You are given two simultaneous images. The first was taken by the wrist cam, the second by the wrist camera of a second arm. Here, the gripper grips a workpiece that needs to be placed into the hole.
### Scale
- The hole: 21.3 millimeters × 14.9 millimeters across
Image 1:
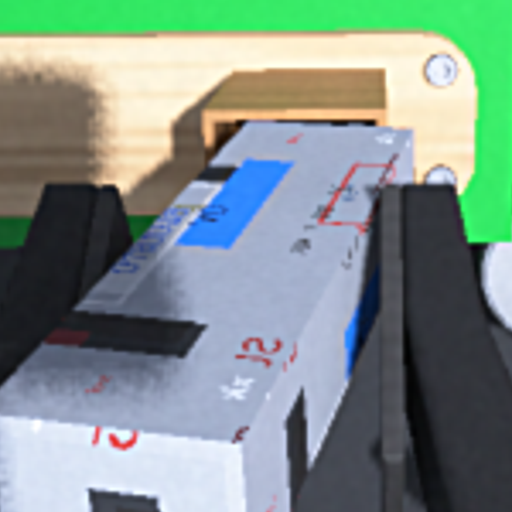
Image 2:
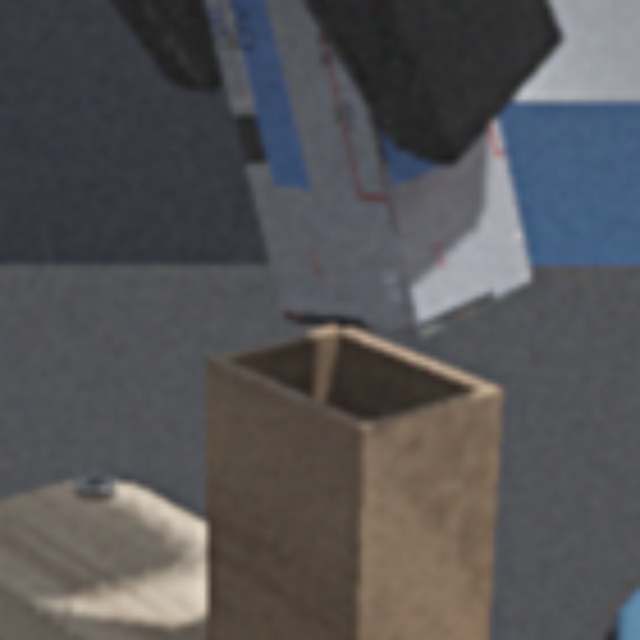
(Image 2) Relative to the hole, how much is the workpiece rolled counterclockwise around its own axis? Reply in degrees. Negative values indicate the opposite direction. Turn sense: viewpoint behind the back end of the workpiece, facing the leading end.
-1

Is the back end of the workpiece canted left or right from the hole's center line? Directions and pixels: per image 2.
left

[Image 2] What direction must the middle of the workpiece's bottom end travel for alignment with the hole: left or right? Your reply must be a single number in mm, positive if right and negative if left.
-5.1

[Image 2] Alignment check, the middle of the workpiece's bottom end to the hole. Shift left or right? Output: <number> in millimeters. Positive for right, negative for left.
-5.1

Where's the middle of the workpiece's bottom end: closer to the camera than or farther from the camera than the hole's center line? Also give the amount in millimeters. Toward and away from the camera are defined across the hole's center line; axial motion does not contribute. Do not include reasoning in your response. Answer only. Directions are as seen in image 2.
2.5 mm closer

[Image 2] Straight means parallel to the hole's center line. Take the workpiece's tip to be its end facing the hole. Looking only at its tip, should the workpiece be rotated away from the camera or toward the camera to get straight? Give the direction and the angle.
Away from the camera, 4°

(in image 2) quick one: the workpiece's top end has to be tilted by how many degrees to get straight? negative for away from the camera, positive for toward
+4°
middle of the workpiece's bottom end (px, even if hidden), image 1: x=335, y=173
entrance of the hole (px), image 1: x=297, y=175
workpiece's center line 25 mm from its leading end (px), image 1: x=277, y=262
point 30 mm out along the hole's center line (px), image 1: x=279, y=242
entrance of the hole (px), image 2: x=351, y=373
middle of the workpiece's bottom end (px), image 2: x=406, y=308
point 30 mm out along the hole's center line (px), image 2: x=360, y=69
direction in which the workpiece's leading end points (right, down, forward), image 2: [0.24, 0.94, 0.26]
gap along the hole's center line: 7.7 mm
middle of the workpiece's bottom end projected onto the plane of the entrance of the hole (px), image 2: x=403, y=384
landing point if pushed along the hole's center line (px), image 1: x=337, y=160

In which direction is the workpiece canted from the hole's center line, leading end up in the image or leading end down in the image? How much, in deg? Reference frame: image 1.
8° up

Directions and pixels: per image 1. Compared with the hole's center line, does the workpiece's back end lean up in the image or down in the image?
down
